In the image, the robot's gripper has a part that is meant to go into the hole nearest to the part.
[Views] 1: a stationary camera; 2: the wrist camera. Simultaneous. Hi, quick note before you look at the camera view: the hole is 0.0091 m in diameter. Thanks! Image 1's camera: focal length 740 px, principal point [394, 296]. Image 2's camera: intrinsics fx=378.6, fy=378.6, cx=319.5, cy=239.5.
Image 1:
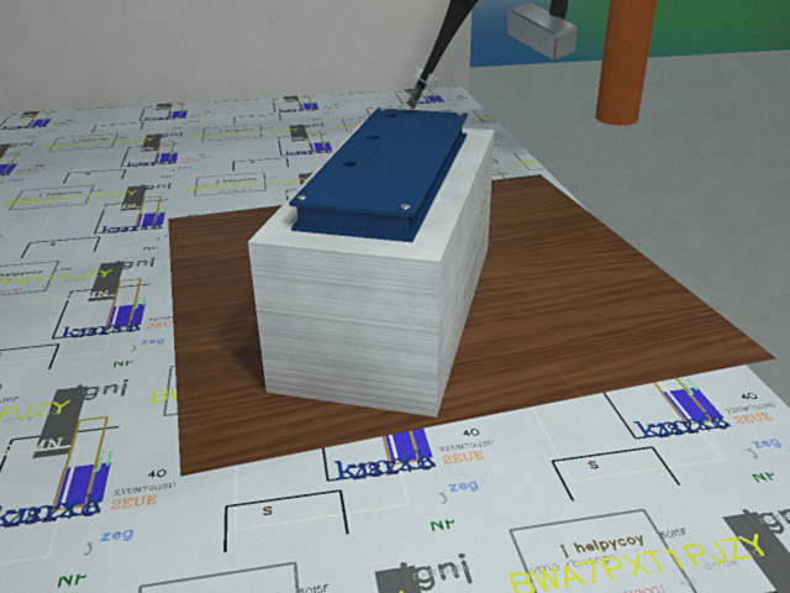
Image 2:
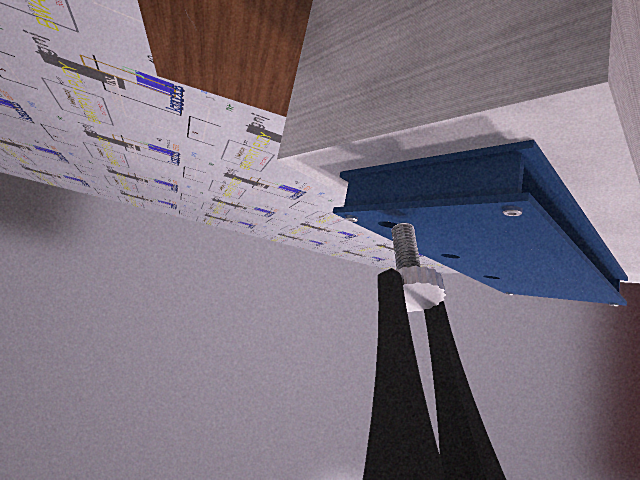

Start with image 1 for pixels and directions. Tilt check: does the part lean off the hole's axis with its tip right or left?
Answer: left

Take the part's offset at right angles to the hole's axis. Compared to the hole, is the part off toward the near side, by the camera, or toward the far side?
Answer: Toward the far side, 6 mm.

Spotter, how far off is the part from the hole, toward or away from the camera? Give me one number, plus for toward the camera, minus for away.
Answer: -6 mm

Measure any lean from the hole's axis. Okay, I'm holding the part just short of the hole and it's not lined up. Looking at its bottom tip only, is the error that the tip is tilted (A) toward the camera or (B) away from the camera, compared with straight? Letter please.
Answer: A

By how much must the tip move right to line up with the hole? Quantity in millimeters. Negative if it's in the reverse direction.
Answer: -14

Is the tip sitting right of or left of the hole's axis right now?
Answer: right
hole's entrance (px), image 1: [390, 115]
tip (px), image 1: [410, 106]
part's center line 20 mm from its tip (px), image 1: [422, 82]
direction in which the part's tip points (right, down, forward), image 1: [-0.45, 0.81, 0.37]
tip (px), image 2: [402, 229]
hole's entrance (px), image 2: [389, 224]
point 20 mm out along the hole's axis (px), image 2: [380, 275]
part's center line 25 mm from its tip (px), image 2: [412, 292]
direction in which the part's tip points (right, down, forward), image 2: [0.00, -0.80, 0.59]
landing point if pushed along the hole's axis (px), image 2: [404, 216]
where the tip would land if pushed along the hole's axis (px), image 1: [410, 113]

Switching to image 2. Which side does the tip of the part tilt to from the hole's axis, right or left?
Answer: left

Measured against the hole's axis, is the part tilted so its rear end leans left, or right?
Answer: right
